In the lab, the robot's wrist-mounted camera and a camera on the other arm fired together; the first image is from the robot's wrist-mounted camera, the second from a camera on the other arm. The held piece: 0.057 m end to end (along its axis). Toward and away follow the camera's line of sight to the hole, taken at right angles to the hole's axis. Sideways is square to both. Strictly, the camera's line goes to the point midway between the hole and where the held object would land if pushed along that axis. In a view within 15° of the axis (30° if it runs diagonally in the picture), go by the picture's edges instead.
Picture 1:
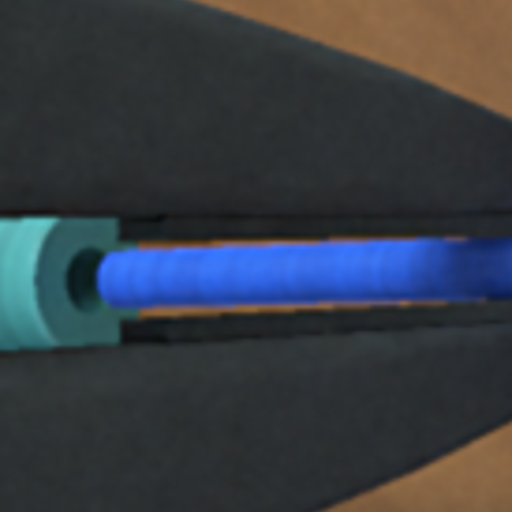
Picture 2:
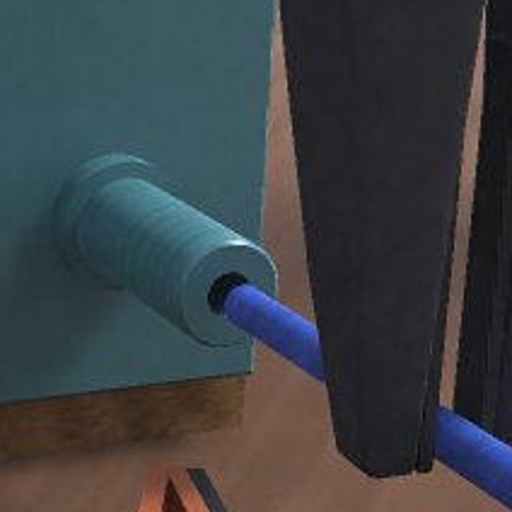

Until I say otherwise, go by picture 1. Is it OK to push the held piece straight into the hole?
Yes. It's lined up and straight, so push it straight in.
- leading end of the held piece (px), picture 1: (119, 280)
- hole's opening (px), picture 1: (90, 280)
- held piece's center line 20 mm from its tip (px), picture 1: (318, 273)
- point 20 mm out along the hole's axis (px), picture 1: (286, 274)
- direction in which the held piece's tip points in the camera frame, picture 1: [-0.86, 0.05, 0.52]
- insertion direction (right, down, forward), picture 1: [-0.86, 0.05, 0.52]
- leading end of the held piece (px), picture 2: (242, 304)
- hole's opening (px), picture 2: (229, 295)
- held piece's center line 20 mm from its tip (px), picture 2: (339, 367)
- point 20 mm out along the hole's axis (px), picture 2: (324, 356)
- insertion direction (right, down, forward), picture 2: [-0.29, -0.31, 0.91]
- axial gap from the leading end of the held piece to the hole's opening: 3 mm
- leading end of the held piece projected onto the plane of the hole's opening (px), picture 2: (229, 296)
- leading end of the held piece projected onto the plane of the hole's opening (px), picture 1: (91, 280)
